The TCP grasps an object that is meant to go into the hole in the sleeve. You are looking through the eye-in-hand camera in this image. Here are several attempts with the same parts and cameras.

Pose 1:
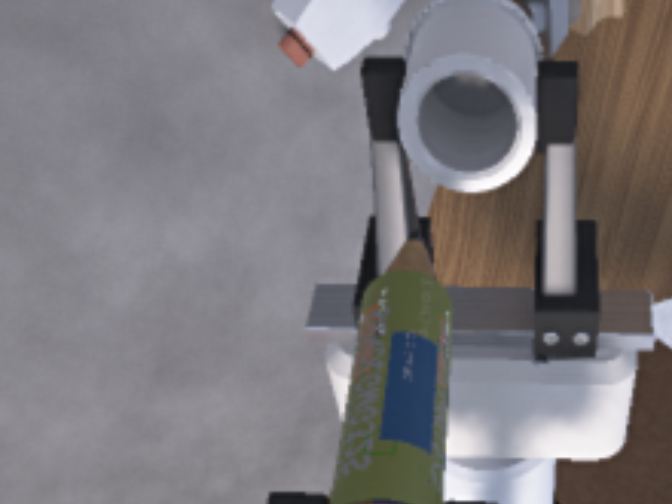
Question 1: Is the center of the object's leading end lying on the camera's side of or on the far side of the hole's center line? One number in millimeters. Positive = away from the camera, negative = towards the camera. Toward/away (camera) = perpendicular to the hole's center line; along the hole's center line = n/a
26.0
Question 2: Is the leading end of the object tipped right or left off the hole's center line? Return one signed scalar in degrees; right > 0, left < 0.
-2
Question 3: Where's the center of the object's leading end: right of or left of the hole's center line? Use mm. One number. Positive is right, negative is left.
-7.6
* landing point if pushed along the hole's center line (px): [416, 230]
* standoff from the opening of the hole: 1.2 mm

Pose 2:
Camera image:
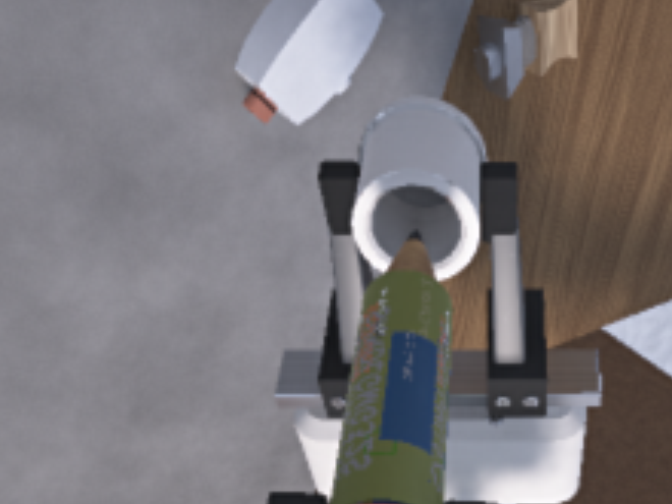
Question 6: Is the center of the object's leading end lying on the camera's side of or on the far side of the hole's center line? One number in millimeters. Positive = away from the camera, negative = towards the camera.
0.0
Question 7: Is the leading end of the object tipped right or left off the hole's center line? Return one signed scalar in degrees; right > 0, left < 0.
0
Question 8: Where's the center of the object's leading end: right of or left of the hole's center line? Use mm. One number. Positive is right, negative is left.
0.0
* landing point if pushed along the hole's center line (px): [416, 230]
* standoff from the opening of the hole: 1.2 mm

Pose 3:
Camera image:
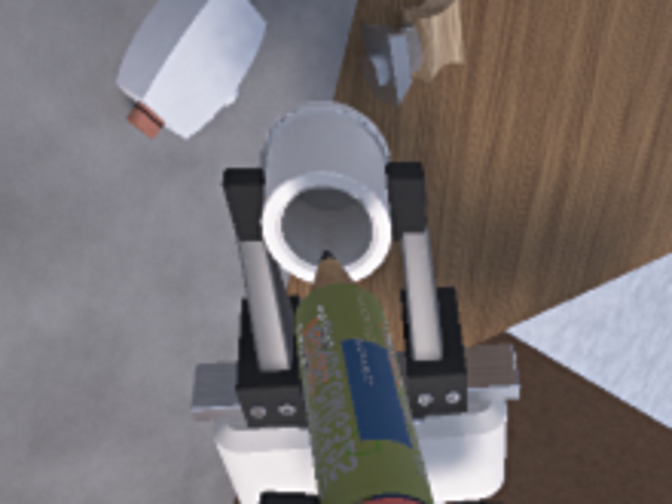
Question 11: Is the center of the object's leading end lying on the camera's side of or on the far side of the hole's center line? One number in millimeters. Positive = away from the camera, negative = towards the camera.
2.3
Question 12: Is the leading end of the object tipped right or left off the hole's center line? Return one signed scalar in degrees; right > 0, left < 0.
-6
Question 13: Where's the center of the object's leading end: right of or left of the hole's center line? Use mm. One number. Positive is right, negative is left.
-0.2
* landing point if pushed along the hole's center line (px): [326, 241]
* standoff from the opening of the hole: 5.3 mm

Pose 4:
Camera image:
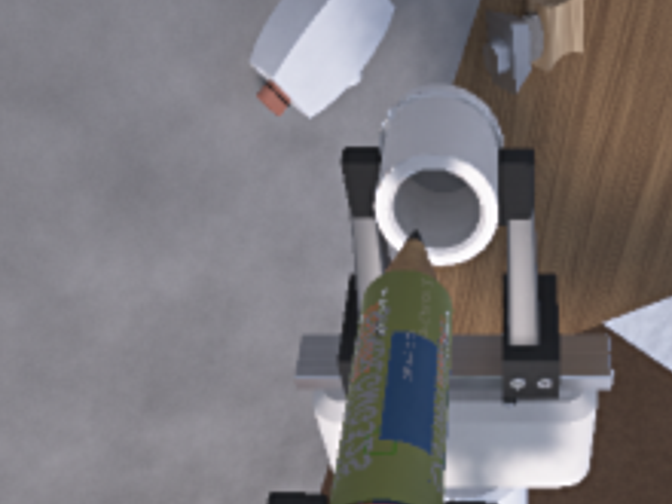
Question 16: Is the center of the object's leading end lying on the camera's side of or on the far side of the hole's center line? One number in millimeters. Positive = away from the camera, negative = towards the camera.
-0.1
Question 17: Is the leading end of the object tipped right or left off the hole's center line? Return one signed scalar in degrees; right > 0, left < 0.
0
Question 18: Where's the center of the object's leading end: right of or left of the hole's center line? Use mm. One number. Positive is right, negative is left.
-4.4
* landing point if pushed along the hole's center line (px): [418, 210]
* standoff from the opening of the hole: 9.9 mm

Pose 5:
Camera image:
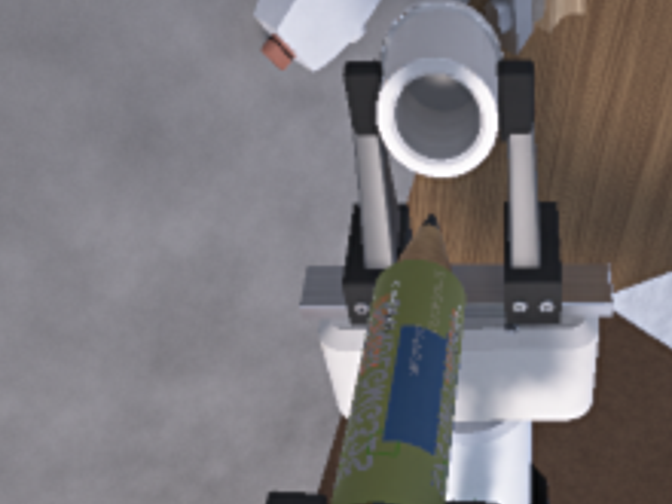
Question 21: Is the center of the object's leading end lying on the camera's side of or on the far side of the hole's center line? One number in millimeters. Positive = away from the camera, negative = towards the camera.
7.9
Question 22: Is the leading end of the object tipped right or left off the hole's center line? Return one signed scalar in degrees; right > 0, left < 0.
2
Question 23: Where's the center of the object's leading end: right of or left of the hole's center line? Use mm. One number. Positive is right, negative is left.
0.7
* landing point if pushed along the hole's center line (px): [437, 152]
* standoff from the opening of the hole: 29.6 mm

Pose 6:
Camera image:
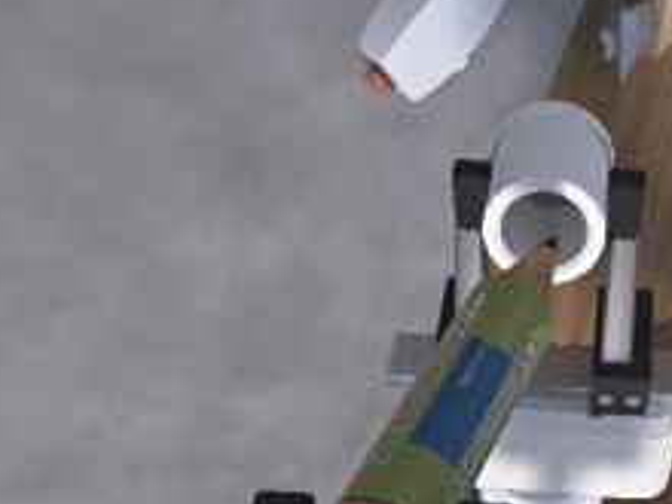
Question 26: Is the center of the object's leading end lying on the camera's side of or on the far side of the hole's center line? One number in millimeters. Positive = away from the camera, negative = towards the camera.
-5.5
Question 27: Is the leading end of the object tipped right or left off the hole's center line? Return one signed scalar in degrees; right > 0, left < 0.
15
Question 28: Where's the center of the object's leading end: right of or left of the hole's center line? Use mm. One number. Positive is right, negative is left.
2.5
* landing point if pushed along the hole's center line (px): [556, 214]
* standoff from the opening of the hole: 9.8 mm

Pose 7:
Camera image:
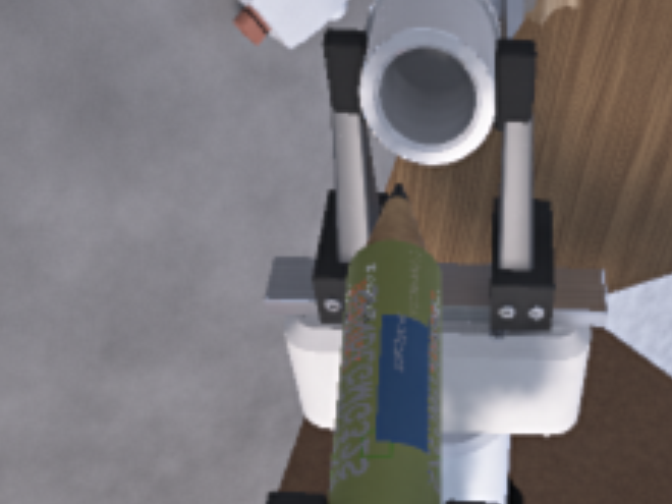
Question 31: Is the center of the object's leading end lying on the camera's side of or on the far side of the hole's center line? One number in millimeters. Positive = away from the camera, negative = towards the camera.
14.3
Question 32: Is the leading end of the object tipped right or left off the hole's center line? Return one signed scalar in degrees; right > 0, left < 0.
-3
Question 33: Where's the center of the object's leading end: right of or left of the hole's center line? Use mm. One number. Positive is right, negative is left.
-3.8
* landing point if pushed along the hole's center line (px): [402, 160]
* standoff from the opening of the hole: 11.6 mm
